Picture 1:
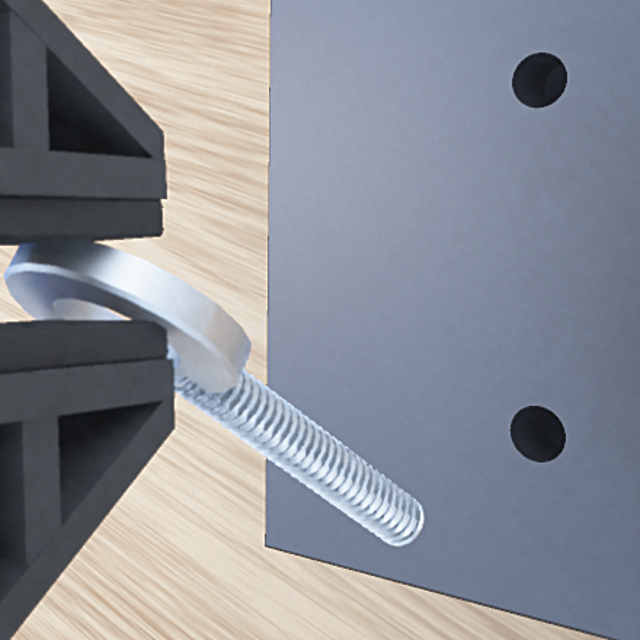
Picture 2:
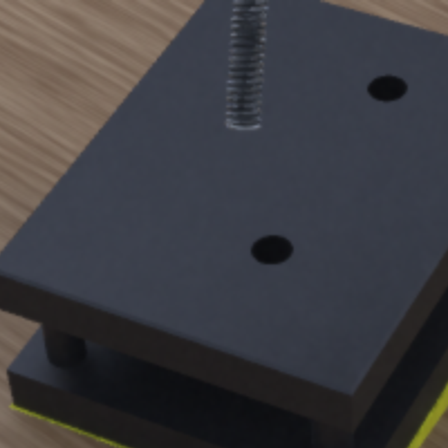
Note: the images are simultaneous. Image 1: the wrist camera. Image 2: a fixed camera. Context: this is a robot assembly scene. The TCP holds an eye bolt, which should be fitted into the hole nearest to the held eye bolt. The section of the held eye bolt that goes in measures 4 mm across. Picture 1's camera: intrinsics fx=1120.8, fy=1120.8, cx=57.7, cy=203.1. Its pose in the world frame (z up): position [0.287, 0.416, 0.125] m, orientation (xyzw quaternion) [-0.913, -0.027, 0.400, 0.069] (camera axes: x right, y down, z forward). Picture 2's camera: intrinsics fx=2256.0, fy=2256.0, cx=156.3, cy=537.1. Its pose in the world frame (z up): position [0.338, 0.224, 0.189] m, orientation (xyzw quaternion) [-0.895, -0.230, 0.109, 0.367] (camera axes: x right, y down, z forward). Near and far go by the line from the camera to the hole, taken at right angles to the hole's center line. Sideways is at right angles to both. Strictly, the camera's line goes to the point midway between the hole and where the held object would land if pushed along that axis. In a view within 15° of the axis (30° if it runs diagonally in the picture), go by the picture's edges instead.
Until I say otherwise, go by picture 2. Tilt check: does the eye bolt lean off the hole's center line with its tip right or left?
Left

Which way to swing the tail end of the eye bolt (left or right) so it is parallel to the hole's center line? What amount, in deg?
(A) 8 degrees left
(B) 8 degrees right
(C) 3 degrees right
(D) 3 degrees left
A

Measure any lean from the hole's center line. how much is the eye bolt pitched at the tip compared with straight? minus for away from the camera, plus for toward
+33°

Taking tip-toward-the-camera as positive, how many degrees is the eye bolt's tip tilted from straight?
33 degrees

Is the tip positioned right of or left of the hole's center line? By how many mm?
Left, 2.3 mm

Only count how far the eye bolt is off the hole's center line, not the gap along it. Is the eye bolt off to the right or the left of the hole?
It's off to the left.

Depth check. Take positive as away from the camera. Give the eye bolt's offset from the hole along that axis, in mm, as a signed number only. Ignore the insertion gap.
-3.4

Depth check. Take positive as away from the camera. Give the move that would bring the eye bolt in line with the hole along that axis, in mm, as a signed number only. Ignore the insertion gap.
+3.4
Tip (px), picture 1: (402, 522)
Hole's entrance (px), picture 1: (537, 433)
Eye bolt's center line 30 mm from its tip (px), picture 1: (128, 320)
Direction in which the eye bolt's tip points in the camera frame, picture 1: [0.71, 0.55, 0.44]
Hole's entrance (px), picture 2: (272, 249)
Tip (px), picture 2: (242, 127)
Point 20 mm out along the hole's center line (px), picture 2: (263, 118)
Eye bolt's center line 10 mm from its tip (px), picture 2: (248, 33)
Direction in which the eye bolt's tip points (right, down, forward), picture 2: [-0.05, 0.95, 0.32]
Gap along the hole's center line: 21.8 mm
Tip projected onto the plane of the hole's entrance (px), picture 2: (253, 271)
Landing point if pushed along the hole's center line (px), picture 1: (533, 480)
